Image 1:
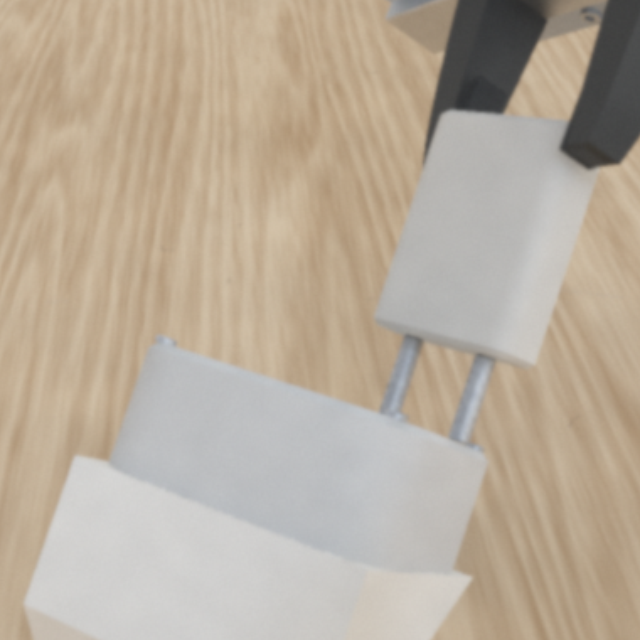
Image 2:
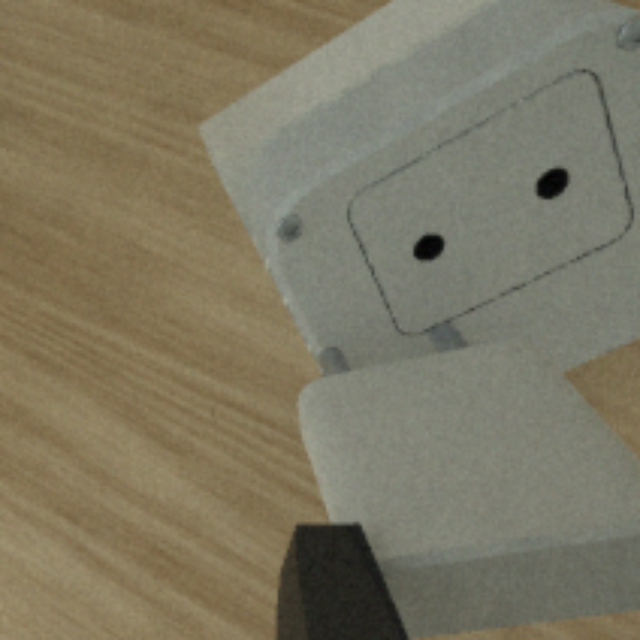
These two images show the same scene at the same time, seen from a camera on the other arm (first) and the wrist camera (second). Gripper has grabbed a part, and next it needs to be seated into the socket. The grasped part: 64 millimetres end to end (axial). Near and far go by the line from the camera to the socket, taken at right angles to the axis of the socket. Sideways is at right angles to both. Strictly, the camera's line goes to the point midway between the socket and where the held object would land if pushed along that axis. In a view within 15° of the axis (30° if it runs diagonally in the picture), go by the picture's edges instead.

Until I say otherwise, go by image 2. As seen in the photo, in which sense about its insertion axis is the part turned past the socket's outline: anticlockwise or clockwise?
clockwise
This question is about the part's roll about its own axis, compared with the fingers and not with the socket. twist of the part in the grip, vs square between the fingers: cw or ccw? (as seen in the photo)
ccw
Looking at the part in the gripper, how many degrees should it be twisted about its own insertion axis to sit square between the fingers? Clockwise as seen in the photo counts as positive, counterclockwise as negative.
17°
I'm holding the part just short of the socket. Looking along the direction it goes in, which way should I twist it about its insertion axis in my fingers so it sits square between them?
Clockwise
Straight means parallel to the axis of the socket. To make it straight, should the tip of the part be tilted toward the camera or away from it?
The tip should be tilted 2° toward the camera.
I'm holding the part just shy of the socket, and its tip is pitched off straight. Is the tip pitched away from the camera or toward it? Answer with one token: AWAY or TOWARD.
AWAY
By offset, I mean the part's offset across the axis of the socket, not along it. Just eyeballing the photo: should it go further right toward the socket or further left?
It should go further right.
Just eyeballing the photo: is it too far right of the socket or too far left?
It's too far left.
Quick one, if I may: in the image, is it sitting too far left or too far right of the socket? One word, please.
left
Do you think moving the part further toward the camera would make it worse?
No
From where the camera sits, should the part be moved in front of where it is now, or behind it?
in front
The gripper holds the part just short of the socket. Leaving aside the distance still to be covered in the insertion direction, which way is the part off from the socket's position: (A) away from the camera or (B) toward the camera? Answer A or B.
A
